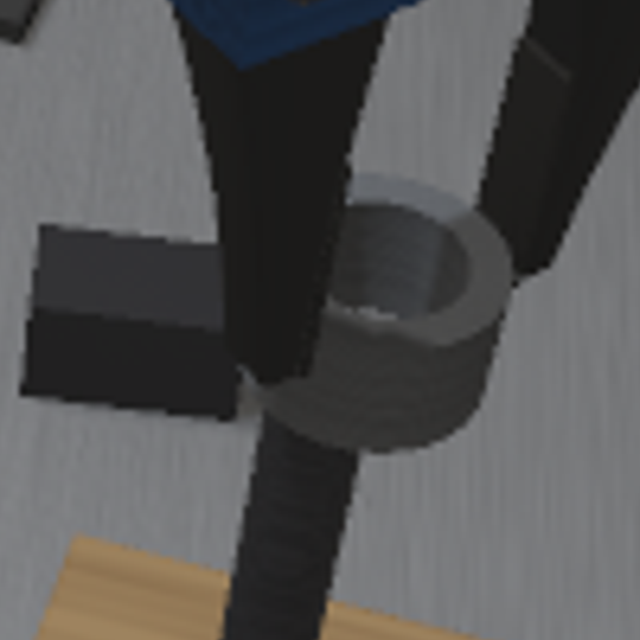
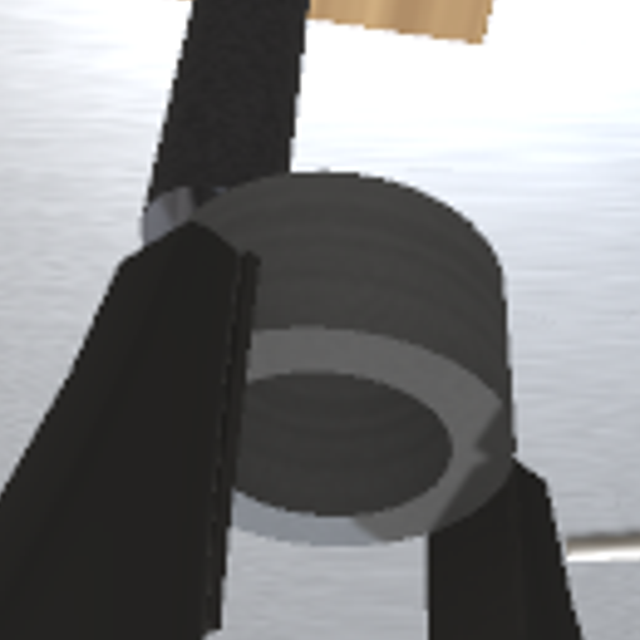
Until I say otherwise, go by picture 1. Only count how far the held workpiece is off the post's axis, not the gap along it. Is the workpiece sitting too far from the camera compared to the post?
No
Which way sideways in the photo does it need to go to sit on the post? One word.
left
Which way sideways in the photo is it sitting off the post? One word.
right
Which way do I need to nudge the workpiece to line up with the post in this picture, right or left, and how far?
Left, 3 mm
